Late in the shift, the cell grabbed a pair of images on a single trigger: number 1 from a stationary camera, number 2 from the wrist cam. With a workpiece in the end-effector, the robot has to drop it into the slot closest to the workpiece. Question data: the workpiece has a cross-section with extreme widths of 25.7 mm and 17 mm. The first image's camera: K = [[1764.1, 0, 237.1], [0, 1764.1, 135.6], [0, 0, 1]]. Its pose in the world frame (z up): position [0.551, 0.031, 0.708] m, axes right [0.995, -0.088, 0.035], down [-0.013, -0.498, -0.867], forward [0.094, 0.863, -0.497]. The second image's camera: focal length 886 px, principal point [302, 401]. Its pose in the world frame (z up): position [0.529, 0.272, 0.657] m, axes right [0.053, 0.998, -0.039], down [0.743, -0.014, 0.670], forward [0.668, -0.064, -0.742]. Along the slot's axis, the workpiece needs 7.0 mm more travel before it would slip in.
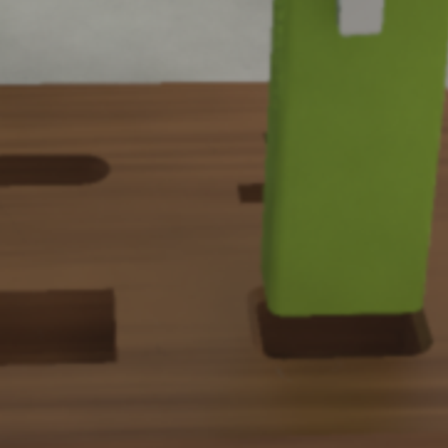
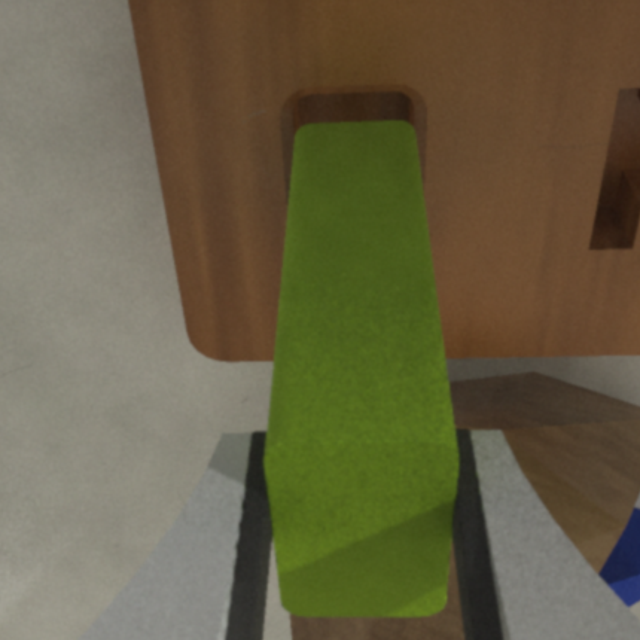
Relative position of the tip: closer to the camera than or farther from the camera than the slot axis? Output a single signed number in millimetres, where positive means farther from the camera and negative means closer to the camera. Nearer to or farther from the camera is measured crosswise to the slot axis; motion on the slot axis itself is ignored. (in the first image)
0.2

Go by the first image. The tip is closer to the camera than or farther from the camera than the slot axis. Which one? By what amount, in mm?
0.2 mm farther

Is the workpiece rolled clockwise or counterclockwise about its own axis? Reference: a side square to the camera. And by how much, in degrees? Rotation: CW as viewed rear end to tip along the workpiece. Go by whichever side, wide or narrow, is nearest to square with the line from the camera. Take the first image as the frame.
10 degrees counterclockwise
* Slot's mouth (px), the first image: [338, 319]
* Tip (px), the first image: [340, 284]
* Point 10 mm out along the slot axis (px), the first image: [341, 270]
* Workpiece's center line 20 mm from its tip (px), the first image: [347, 182]
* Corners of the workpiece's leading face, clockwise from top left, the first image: [258, 258], [407, 255], [425, 312], [269, 316]
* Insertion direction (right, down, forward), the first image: [-0.04, 0.87, 0.50]
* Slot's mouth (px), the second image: [354, 182]
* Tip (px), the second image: [355, 204]
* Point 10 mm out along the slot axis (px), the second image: [354, 215]
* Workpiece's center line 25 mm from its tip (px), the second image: [357, 303]
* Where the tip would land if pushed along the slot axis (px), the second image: [355, 181]
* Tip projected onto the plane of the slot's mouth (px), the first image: [337, 318]
